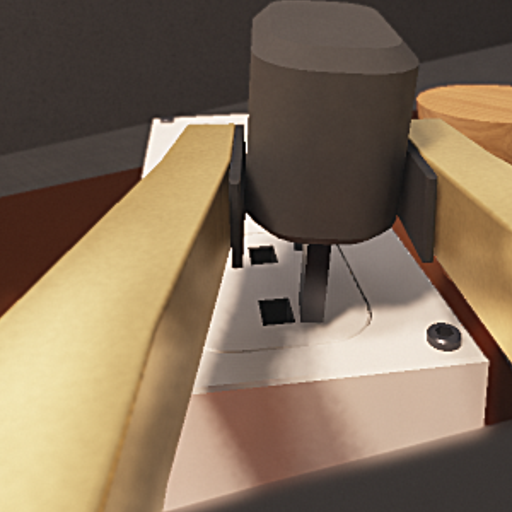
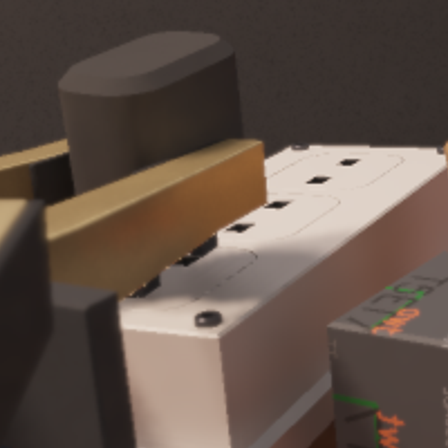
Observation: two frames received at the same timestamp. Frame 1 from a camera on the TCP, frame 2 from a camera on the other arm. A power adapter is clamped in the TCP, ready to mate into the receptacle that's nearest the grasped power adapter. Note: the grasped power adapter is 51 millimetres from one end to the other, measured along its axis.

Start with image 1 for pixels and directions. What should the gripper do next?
Swing the power adapter's rear end 4 degrees left and 6 degrees away from the camera, pivoting on its tip. Turn it 6 degrees counterclockwise, as seen from its rear end. Shift the power adapter 7.5 mm left and 3.1 mm away from the camera. Then push it straight in.
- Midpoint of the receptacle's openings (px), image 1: (268, 280)
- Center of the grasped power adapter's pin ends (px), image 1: (305, 275)
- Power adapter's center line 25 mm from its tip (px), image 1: (316, 161)
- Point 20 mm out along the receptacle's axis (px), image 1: (267, 189)
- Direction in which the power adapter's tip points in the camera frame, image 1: [-0.06, 0.94, 0.35]
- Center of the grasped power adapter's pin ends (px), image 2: (175, 271)
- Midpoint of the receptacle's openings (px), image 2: (161, 274)
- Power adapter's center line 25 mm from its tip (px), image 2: (162, 168)
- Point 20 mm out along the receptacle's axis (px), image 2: (151, 192)
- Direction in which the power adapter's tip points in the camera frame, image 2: [0.08, 0.93, 0.35]
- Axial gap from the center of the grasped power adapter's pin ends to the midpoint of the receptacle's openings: 2.8 mm
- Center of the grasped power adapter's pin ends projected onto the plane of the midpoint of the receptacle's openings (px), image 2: (177, 282)
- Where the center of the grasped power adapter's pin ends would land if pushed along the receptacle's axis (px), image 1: (306, 288)
